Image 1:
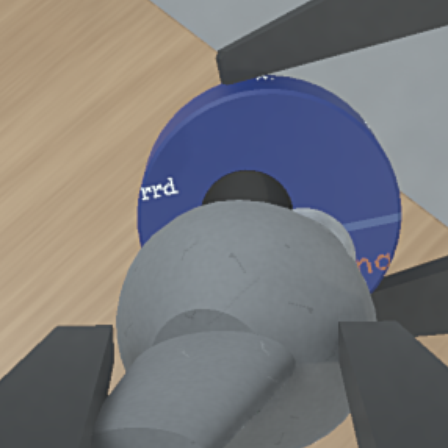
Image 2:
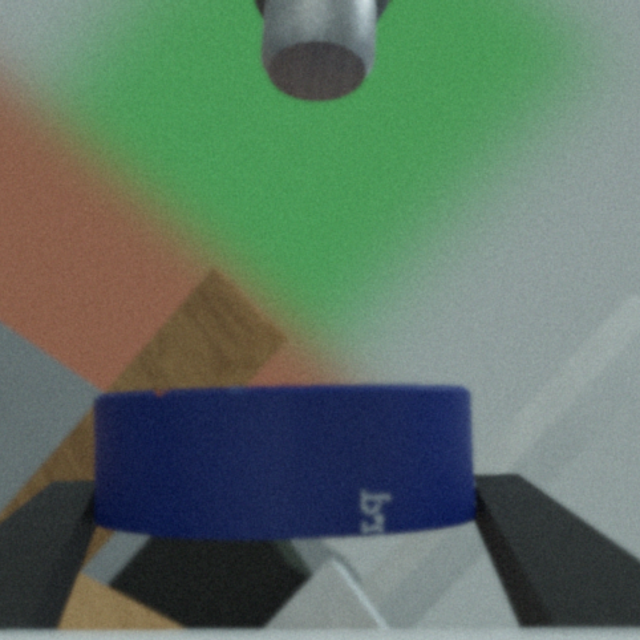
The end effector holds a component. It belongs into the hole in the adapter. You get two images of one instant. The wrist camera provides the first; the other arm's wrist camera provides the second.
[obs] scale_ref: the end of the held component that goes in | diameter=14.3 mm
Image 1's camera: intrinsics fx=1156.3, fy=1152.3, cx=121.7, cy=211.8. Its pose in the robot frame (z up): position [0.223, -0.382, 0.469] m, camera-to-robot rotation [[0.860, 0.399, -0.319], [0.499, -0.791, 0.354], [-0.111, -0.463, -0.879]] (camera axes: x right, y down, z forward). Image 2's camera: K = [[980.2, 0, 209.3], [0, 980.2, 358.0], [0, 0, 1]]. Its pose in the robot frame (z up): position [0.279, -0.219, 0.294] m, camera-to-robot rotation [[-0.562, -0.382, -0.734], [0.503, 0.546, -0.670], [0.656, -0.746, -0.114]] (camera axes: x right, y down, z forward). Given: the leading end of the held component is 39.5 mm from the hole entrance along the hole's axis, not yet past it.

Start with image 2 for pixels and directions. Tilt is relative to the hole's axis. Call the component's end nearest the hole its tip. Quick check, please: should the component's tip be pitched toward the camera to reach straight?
No

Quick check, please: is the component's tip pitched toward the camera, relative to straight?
Yes

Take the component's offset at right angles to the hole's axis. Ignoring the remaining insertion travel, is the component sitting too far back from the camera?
No.

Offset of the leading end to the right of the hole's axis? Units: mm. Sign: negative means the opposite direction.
4

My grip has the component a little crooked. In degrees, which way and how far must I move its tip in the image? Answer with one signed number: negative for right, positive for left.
-4°

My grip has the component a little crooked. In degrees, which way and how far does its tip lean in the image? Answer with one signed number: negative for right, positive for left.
4°
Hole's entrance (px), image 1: (246, 214)
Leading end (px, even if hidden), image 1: (309, 252)
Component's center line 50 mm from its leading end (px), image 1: (201, 379)
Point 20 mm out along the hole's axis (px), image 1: (249, 248)
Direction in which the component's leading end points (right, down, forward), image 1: [0.38, -0.24, 0.89]
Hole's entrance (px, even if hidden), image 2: (293, 392)
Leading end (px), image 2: (316, 72)
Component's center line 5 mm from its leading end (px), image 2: (318, 39)
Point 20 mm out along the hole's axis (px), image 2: (289, 241)
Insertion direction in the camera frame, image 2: [0.02, 1.00, -0.06]
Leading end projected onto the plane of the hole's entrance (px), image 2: (325, 389)
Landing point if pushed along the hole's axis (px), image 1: (293, 184)

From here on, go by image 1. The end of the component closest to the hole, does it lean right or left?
It leans right.
